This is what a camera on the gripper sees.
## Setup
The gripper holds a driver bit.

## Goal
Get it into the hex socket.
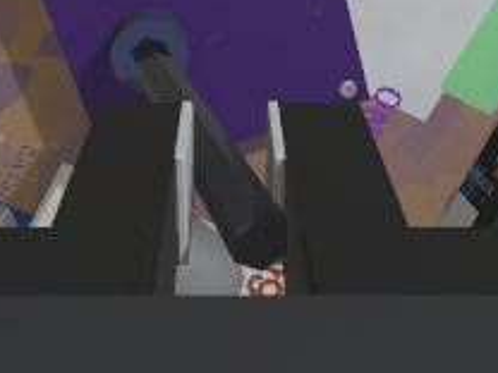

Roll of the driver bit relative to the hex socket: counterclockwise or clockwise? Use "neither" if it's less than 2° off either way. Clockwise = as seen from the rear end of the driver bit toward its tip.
clockwise

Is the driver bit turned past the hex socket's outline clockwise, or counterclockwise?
clockwise

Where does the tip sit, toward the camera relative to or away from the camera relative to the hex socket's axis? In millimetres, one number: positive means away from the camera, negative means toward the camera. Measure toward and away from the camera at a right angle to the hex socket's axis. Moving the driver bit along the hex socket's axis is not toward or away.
0.1

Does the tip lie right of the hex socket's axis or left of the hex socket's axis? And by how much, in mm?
right, 1.2 mm

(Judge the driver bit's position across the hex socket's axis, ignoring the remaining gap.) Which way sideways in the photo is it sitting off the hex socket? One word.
right

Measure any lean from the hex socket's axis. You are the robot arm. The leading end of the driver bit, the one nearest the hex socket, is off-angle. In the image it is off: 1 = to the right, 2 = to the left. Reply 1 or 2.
2

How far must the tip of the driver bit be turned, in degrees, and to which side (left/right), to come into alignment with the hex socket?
9 degrees, right
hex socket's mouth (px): [149, 57]
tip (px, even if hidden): [156, 70]
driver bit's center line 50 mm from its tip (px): [218, 170]
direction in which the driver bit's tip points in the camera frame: [-0.29, -0.24, 0.93]
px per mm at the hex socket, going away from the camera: 4.0
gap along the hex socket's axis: 8.2 mm
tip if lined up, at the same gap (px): [150, 70]
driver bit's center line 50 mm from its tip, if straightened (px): [167, 185]
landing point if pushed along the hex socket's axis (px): [155, 57]
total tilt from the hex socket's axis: 9°
